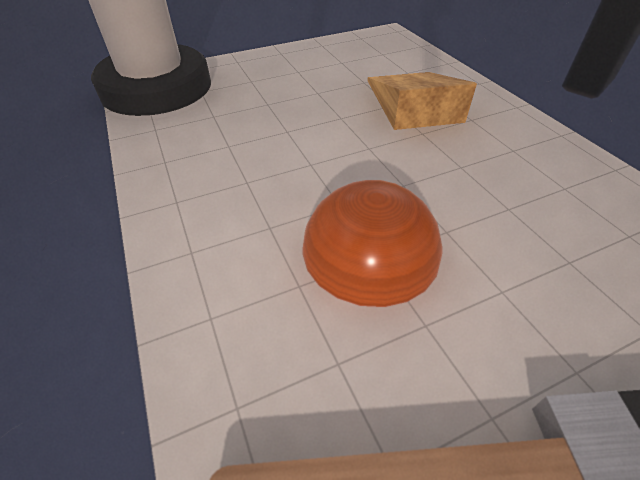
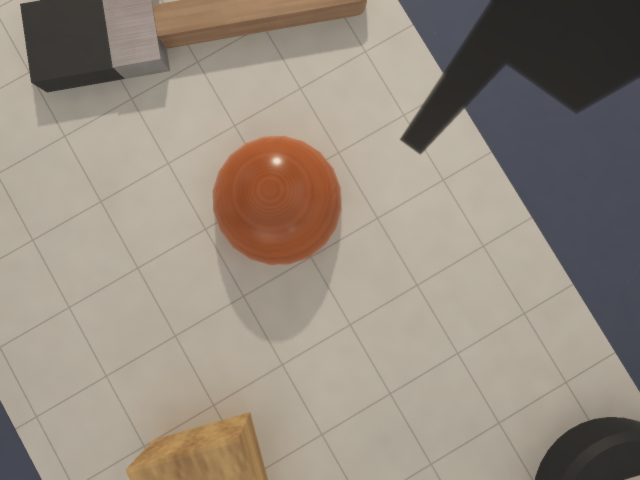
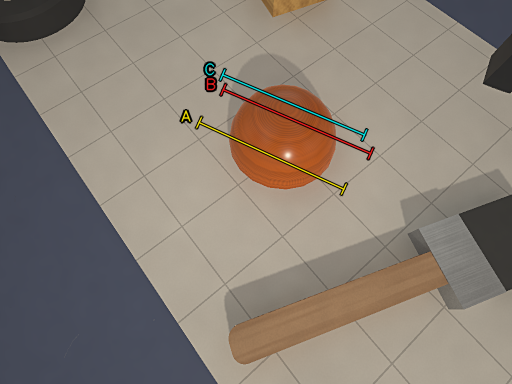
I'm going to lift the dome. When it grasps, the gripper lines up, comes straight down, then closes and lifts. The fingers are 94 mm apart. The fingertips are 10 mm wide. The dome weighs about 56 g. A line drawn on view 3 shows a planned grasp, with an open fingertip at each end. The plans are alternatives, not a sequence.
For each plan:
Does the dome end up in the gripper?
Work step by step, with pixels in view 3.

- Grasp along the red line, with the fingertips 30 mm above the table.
Open fingertips: (223, 89) and (370, 153)
Way in: clear.
The fingers overlap it by 6 mm from their tips.
They meet a corner or a slope.
That's too steep for friction to hold.
Answer: No.

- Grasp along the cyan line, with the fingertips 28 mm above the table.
Open fingertips: (222, 74) and (364, 134)
Way in: clear.
The fingers overlap it by 7 mm from their tips.
They meet a corner or a slope.
That's too steep for friction to hold.
Answer: No.
